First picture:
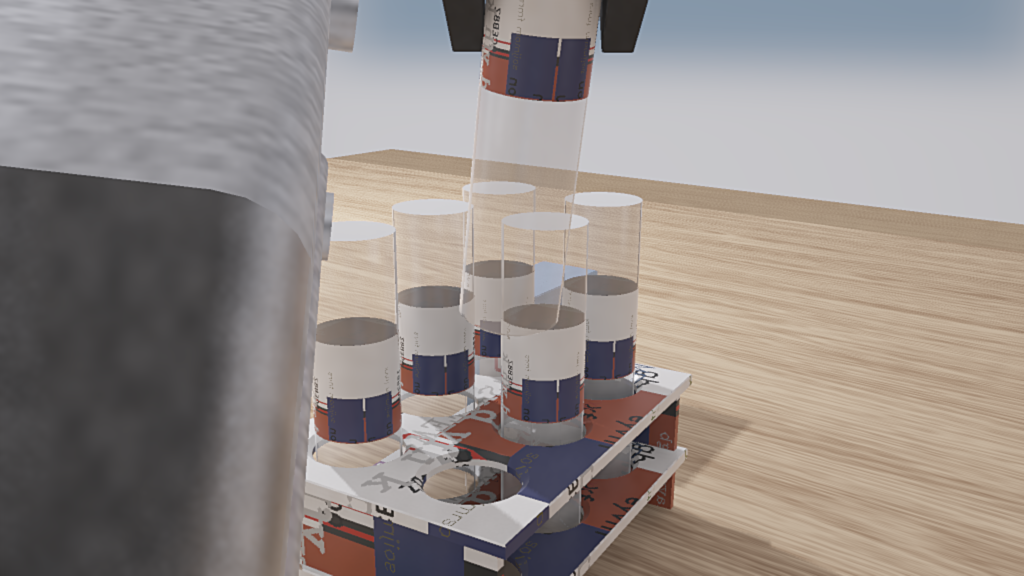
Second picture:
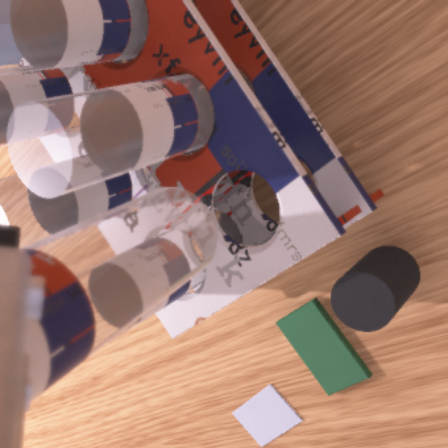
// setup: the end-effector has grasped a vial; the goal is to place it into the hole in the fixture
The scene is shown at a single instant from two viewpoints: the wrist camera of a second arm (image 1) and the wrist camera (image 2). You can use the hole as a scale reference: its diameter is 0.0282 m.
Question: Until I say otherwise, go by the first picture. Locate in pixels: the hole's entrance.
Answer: [472, 476]
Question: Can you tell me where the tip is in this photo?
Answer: [508, 315]
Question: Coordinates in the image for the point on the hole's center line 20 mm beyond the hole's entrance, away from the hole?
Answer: [471, 410]
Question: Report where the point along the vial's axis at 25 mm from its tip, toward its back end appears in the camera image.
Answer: [518, 226]
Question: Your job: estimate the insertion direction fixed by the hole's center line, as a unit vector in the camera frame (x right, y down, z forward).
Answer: [0.00, 0.96, 0.28]
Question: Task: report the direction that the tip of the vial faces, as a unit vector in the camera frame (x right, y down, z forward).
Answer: [-0.10, 0.91, 0.40]
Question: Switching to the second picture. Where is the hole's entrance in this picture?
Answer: [241, 211]
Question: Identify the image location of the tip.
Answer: [176, 232]
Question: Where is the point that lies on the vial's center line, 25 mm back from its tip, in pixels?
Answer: [130, 259]
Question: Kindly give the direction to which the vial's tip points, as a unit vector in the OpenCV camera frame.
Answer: [0.47, -0.38, 0.79]
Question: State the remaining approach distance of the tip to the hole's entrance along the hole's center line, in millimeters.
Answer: 48.6 mm
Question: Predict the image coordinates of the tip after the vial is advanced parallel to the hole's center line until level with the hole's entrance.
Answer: [259, 190]
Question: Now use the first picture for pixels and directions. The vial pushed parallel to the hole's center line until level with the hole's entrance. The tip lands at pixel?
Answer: [507, 482]
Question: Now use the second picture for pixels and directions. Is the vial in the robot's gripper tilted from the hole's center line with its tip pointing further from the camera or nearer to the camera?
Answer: Further
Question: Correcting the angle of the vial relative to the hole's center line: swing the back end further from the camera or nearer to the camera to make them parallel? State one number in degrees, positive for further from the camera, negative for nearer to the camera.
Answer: +9
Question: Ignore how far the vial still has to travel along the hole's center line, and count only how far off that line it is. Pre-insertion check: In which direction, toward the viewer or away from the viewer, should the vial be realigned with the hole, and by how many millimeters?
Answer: Away from the viewer, 10.1 mm
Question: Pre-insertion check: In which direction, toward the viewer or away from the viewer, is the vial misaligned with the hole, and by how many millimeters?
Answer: Toward the viewer, 10.1 mm
